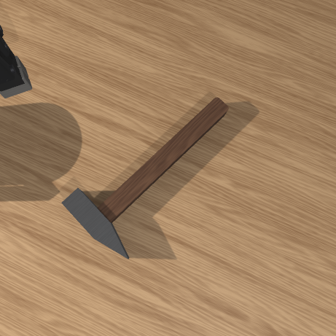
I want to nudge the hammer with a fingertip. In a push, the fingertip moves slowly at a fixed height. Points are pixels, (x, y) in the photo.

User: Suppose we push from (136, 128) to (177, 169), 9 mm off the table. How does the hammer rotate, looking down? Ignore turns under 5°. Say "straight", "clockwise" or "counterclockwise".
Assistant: clockwise
